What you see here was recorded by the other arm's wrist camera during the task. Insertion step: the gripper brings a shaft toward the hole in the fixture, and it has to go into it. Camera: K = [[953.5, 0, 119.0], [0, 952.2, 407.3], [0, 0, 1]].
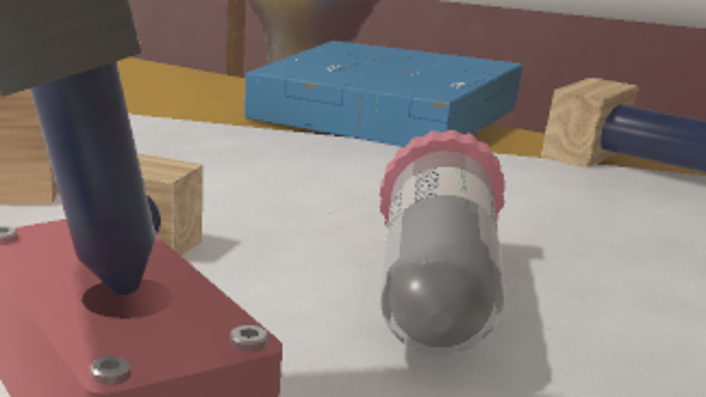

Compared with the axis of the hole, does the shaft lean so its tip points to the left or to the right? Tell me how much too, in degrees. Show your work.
Tip at (126, 289)
30 mm back along its center line: (89, 139)
If it were straight, that would be at (121, 135)
The difference has a component of 32.8 px to the left
At about 5.62 px/mm, that's 32.8 / 5.62 = 5.8 mm
Its tail end leans asin(5.8 / 30) = 11° that way, so its tip points to the right
Final answer: right, 11 degrees
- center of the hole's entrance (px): (127, 297)
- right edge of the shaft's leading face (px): (139, 286)
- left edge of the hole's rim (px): (81, 299)
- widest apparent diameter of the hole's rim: 92 px
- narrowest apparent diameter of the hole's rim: 40 px
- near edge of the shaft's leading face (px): (126, 294)
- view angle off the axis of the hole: 64 degrees
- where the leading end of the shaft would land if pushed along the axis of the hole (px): (127, 296)
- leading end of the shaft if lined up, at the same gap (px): (127, 290)
